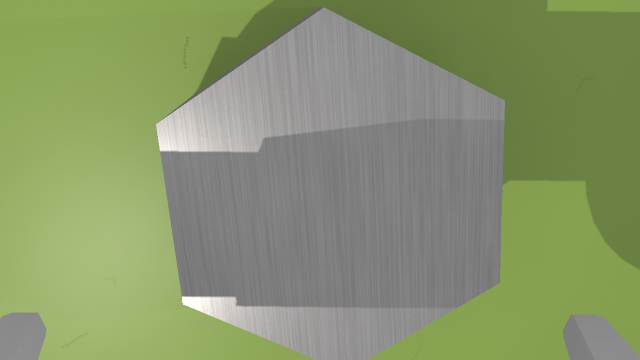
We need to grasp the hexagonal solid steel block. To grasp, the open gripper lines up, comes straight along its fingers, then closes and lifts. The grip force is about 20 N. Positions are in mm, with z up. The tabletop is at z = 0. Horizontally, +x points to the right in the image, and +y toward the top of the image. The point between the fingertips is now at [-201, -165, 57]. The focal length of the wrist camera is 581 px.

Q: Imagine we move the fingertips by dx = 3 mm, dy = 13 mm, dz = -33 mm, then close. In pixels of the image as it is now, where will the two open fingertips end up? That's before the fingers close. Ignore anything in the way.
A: [110, 193] and [525, 197]

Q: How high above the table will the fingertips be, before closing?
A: 24 mm

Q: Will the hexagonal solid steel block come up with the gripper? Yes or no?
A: Yes

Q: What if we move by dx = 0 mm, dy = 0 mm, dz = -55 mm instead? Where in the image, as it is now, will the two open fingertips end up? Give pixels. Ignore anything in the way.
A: [130, 216] and [482, 218]
